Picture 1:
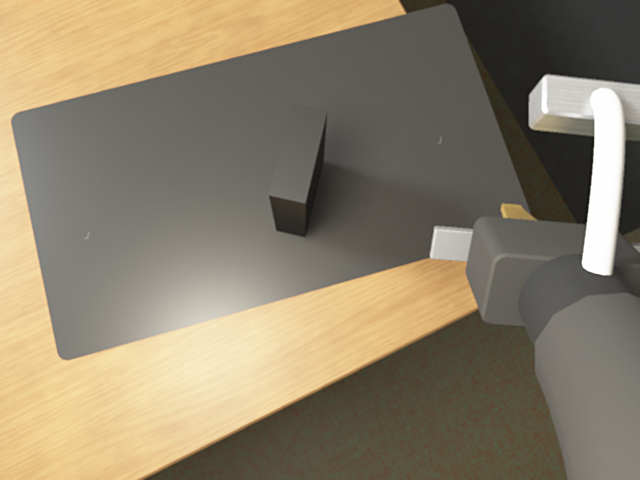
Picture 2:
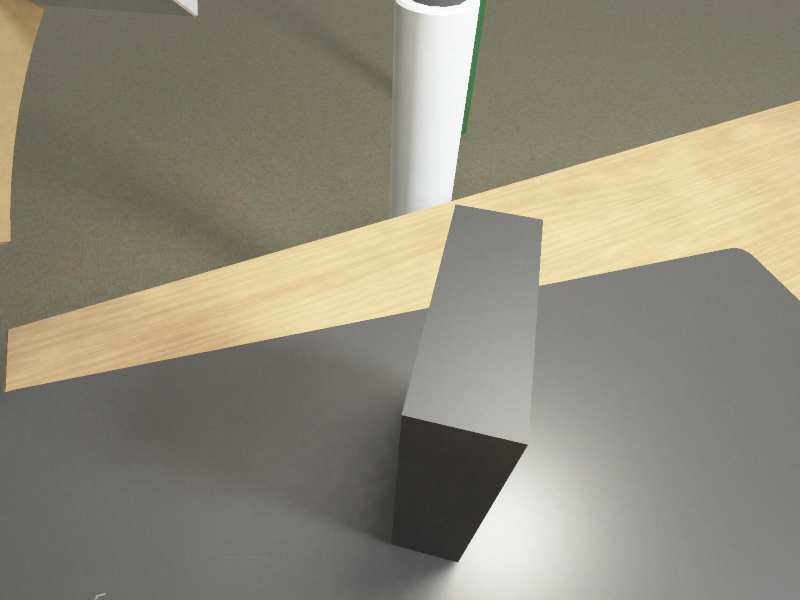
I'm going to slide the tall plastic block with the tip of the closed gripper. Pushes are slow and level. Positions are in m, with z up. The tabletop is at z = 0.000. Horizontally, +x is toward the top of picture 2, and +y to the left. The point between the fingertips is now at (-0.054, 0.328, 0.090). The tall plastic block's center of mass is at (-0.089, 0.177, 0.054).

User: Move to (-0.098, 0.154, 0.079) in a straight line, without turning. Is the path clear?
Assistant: No
